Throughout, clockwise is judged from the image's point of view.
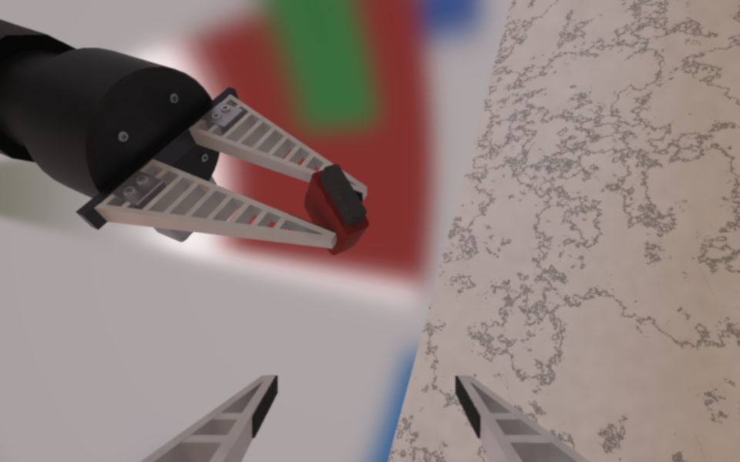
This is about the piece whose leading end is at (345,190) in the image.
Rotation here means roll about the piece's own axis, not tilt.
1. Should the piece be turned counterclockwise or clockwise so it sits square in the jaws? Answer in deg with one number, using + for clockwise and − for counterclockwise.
-31

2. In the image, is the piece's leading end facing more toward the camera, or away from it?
toward
